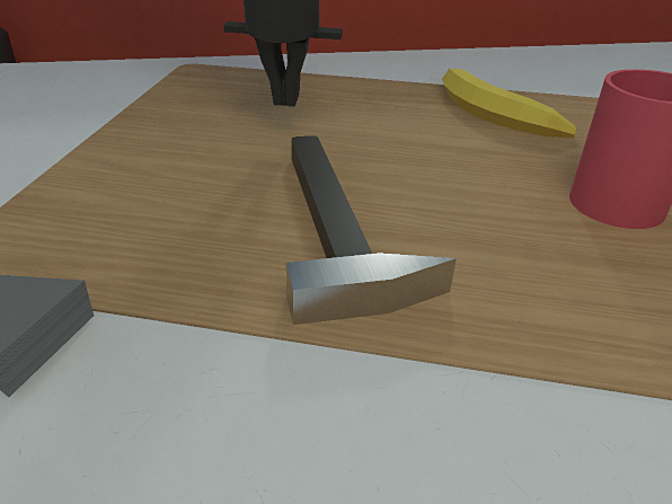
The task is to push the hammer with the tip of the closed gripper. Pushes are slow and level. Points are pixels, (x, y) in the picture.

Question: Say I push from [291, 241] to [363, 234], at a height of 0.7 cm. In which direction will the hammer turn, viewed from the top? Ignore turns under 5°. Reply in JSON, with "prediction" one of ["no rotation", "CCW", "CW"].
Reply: {"prediction": "CW"}
